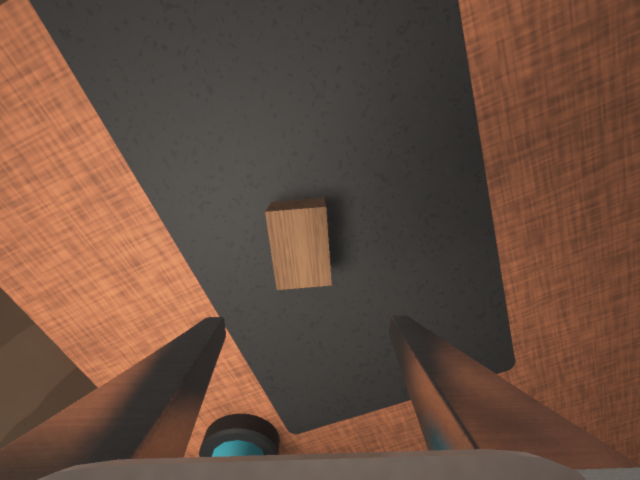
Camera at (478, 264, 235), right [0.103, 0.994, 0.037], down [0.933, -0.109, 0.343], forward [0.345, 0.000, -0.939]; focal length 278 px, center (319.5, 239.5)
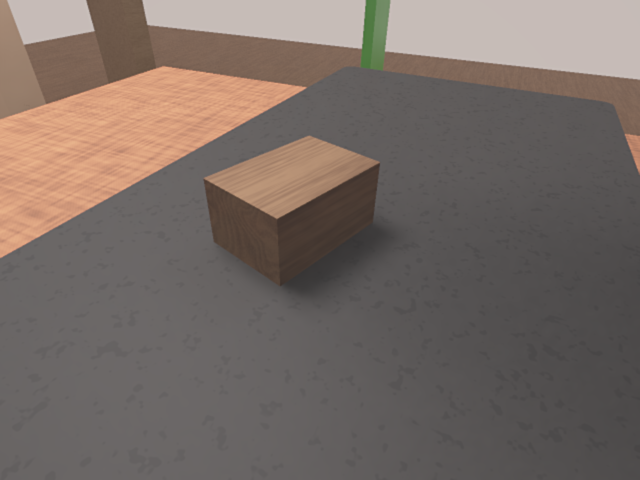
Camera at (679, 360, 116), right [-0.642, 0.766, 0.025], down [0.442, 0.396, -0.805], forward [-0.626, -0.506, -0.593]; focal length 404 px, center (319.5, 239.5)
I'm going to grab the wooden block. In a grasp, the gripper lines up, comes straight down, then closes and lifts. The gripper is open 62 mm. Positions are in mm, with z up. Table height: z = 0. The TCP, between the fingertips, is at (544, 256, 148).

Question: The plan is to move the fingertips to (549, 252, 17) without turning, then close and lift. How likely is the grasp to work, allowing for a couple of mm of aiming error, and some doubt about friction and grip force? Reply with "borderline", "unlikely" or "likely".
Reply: likely

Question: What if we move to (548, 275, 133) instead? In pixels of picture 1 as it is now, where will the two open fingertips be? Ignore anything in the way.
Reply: (282, 307) and (424, 306)

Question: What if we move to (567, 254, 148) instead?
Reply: (233, 373) and (386, 371)
